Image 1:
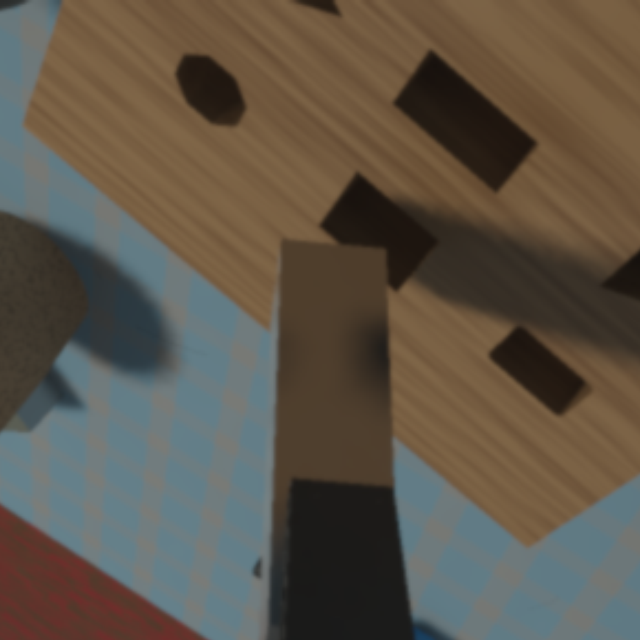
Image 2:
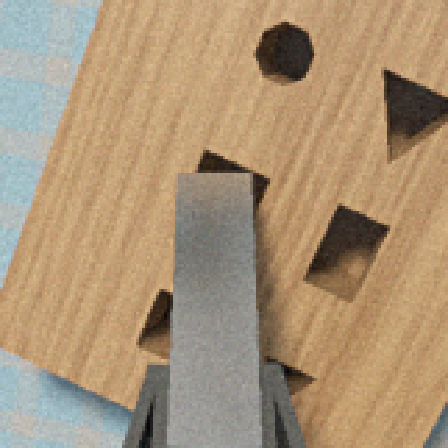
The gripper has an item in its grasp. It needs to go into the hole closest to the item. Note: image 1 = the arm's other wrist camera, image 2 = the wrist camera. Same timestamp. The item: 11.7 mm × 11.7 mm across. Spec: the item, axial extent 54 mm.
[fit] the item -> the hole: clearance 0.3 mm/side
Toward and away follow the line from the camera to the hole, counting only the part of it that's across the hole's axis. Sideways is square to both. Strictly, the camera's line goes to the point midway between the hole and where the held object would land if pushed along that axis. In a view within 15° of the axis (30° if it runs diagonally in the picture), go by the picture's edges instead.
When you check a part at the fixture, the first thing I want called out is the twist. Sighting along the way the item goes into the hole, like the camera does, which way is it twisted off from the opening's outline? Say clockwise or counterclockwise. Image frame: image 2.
counterclockwise
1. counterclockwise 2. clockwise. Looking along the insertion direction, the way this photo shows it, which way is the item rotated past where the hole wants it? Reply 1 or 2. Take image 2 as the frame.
1
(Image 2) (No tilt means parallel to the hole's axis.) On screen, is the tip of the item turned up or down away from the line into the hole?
up
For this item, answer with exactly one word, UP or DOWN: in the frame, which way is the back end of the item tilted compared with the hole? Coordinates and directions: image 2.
DOWN
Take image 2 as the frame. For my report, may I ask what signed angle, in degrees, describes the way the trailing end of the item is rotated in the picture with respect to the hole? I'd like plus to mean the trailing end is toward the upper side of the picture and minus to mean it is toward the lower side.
-30.9°
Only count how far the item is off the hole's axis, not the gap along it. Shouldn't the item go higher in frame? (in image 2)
No
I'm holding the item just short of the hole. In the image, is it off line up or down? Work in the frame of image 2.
up
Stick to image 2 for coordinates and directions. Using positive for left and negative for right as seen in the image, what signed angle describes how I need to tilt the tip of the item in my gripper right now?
-8.7°
